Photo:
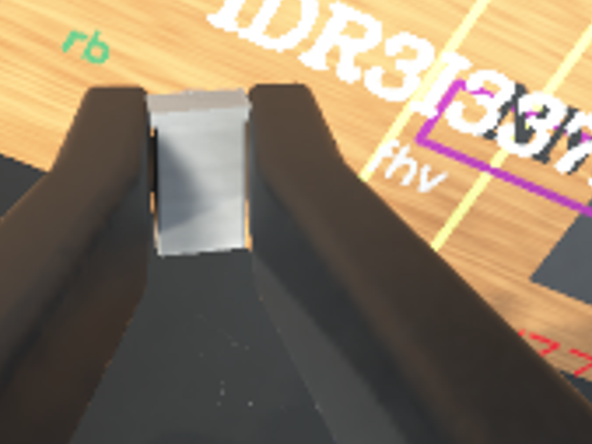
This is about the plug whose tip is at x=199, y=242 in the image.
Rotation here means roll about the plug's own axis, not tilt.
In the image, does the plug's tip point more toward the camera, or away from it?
away
